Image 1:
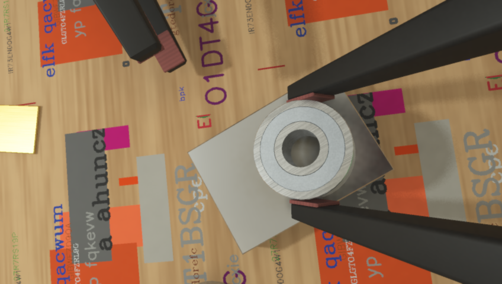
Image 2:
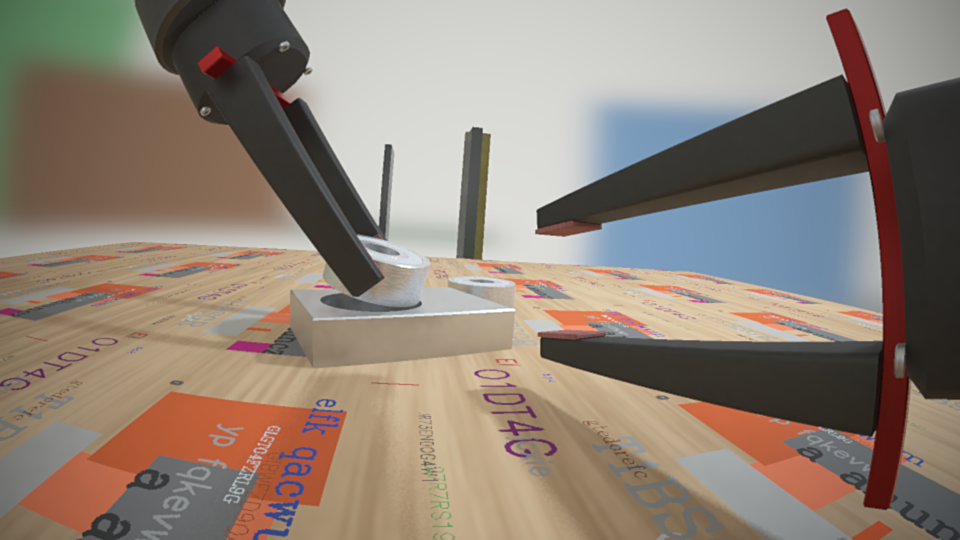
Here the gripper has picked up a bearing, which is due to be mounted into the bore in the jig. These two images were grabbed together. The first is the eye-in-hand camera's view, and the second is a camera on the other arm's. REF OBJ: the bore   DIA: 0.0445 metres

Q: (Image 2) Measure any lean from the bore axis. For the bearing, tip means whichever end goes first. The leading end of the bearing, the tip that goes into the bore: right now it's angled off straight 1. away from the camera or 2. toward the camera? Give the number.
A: 1
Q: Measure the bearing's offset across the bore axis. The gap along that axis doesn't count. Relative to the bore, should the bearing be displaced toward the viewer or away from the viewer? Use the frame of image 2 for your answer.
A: Toward the viewer
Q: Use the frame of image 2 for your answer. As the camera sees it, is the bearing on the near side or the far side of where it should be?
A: the far side
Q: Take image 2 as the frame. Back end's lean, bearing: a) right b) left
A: a
